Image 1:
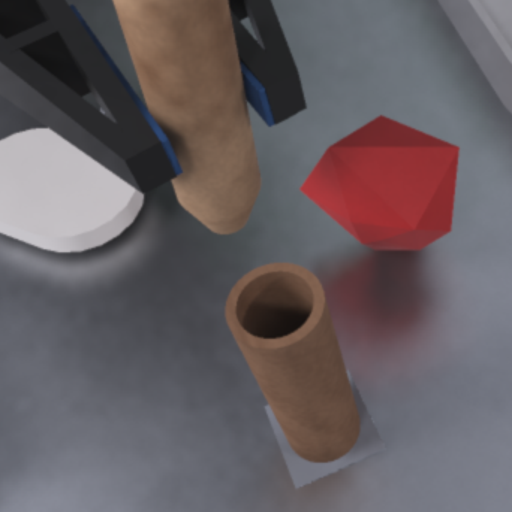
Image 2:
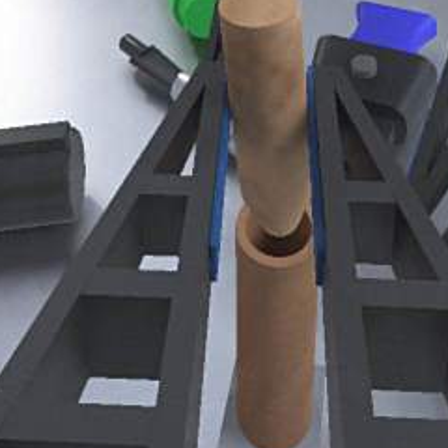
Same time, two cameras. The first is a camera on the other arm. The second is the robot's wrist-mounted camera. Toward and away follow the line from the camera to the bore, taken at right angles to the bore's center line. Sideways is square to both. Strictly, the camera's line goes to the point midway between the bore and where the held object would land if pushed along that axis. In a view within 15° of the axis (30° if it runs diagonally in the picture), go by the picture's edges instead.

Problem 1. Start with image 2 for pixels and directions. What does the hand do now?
Tilt the gripped peg's rear end 5 degrees right, pivoting on its tip. Move the gripped peg 8.7 mm to the far side. Then push it straight in.
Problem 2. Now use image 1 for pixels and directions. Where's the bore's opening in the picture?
[274, 304]
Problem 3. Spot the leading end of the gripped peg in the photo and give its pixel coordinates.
[227, 217]
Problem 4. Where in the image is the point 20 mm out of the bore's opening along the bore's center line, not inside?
[242, 222]
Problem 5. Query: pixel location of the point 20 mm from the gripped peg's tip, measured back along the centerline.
[199, 110]
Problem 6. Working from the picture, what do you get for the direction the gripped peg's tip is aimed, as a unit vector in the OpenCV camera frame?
[0.01, 0.60, 0.80]
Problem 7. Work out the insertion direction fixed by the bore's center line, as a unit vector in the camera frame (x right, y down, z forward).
[0.10, 0.56, 0.82]
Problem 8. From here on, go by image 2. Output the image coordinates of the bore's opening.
[278, 225]
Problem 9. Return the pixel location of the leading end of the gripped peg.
[280, 218]
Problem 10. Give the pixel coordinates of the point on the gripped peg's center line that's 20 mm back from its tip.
[269, 114]
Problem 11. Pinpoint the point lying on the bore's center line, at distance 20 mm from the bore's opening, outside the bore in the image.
[280, 134]
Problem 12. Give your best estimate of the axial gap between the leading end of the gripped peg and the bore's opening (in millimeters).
12.0
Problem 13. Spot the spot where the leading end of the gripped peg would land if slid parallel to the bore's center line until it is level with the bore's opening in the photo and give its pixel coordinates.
[278, 274]
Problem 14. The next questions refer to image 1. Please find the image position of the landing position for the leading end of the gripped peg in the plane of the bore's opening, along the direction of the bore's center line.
[247, 265]
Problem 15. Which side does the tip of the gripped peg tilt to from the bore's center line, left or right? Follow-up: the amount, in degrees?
6 degrees left
